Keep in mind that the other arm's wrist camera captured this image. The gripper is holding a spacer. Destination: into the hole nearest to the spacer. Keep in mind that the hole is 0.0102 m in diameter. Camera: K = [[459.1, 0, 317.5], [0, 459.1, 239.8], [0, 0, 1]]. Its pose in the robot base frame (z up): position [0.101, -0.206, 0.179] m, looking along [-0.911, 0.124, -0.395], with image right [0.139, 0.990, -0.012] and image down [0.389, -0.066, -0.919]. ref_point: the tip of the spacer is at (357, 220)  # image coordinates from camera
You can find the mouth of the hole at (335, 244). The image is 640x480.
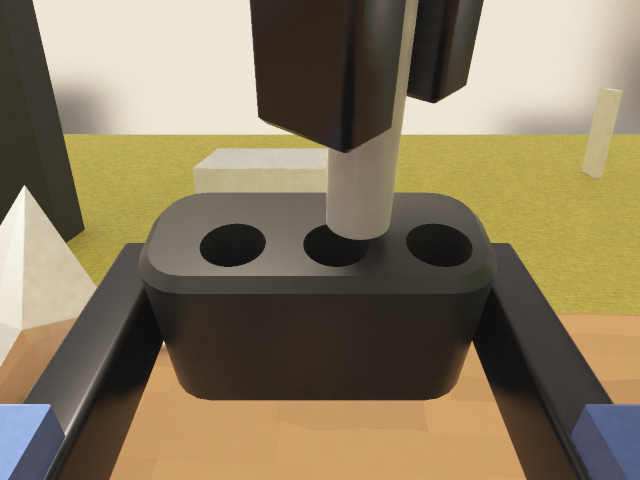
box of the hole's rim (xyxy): [303, 223, 368, 266]
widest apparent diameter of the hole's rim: 65 px
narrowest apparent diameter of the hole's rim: 43 px
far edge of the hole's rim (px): (337, 223)
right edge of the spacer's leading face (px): (389, 222)
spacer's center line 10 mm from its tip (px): (362, 162)
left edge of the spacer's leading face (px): (326, 218)
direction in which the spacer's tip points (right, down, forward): [-0.01, 0.79, 0.61]
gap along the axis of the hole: 3 mm
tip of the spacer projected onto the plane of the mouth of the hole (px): (356, 234)
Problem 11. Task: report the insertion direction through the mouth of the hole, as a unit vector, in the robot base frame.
[-0.30, 0.03, -0.95]
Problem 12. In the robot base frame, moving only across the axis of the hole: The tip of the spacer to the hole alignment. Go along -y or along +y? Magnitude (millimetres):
-y, 4 mm
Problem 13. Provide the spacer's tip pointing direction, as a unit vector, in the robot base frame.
[-0.25, 0.01, -0.97]
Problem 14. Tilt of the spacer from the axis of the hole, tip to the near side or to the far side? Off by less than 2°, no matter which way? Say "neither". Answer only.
near side
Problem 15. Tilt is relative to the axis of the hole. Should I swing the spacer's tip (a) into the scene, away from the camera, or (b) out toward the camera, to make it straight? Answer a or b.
a
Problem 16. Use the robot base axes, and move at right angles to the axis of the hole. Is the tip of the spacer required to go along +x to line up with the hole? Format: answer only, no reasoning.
yes
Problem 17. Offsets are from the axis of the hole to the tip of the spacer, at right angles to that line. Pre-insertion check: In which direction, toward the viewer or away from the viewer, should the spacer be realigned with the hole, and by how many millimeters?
Toward the viewer, 3 mm
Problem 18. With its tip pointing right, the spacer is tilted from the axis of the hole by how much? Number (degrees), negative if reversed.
0
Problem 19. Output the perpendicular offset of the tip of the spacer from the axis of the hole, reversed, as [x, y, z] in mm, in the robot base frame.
[1.7, -3.7, -0.6]
